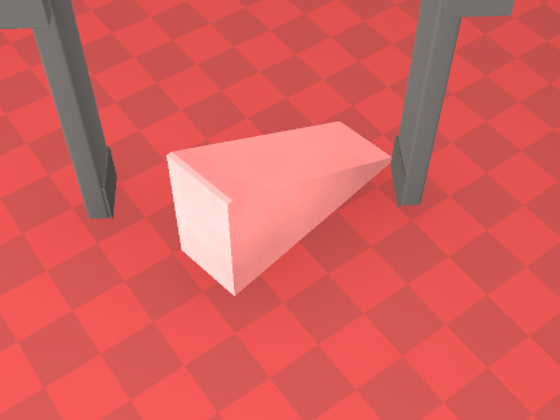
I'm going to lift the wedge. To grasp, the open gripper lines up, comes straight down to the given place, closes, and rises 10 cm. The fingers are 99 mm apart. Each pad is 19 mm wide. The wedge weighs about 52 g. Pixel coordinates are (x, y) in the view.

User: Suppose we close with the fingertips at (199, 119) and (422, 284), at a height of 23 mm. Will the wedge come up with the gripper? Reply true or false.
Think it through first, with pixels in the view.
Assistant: Way in: clear.
The fingers overlap it by 14 mm from their tips.
Width at the pads: 25 mm
Once gripped, the pads press on it head-on.
Weight: about 52 g
Center of mass: (267, 193), 3 mm horizontally from the middle of where it's gripped
The pads can hold that.
Answer: true
